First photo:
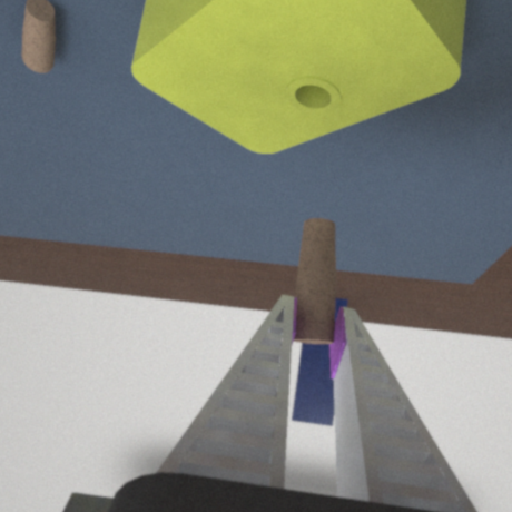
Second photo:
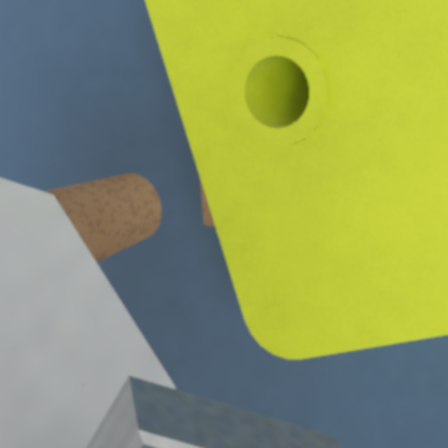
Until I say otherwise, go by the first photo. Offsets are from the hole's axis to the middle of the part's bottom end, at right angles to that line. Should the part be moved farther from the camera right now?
Yes
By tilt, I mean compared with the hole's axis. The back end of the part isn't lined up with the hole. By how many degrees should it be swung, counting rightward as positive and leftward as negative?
-4°
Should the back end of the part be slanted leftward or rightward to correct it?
It should be slanted leftward.
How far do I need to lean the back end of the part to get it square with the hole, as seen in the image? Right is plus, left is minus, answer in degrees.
-4°
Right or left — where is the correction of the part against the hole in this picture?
Left
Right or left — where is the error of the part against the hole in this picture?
Right
